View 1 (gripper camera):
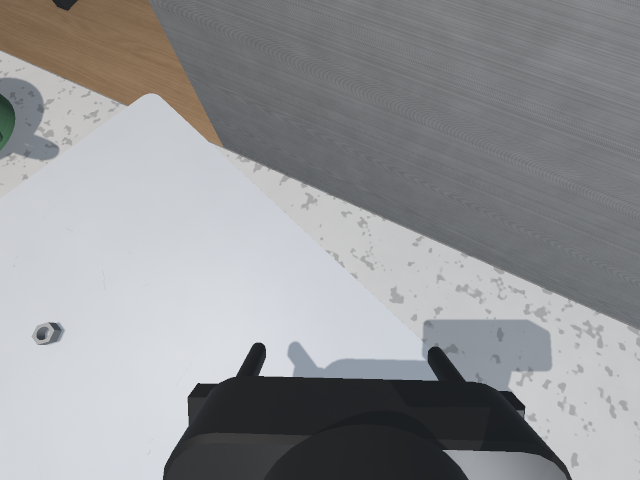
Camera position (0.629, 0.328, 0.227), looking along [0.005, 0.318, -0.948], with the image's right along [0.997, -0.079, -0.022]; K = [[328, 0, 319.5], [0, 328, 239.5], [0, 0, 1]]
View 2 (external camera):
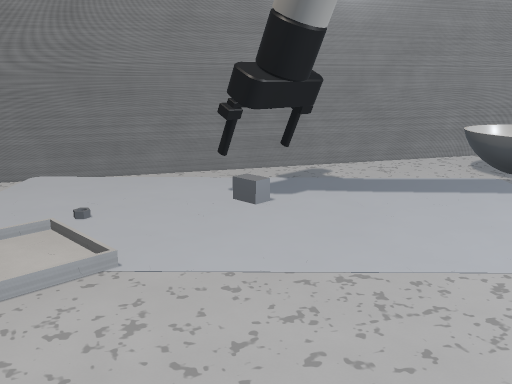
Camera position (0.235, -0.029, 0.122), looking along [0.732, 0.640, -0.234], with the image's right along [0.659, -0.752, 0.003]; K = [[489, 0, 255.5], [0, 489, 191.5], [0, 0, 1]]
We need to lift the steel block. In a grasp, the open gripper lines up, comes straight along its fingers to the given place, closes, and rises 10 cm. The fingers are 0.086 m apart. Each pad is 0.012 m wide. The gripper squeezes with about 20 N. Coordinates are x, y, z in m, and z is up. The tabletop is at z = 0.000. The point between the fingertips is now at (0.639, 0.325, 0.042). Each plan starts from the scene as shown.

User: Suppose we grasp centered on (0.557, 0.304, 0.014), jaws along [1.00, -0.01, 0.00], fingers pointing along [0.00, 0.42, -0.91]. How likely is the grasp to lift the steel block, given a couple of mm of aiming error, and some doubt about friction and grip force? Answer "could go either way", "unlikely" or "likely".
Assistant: unlikely

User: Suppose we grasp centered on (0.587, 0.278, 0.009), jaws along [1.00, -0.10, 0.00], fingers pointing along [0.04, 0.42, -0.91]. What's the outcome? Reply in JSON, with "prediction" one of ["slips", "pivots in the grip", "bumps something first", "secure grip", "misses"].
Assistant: {"prediction": "secure grip"}

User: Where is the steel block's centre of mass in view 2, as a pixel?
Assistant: (251, 188)

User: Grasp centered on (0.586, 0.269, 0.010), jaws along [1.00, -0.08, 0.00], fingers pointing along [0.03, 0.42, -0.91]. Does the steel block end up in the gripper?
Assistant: Yes

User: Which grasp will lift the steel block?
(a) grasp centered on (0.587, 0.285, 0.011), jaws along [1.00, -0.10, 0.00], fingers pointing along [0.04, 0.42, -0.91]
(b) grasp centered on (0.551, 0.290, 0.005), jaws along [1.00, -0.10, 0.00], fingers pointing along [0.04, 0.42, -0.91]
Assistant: (a)

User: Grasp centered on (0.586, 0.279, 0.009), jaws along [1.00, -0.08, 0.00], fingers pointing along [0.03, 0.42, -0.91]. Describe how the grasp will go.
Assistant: It's held firmly, and lifts cleanly.

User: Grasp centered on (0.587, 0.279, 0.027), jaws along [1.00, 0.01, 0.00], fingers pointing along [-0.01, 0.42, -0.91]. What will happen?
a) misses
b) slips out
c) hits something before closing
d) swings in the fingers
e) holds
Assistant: a

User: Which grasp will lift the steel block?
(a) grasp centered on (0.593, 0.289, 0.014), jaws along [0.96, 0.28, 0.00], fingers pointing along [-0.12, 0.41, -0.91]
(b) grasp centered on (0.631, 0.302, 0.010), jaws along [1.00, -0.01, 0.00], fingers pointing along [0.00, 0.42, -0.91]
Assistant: (a)

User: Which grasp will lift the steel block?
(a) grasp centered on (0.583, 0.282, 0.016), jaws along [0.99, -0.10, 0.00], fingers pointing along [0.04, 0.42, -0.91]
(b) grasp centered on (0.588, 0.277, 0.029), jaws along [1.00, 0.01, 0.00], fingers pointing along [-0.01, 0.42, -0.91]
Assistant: (a)
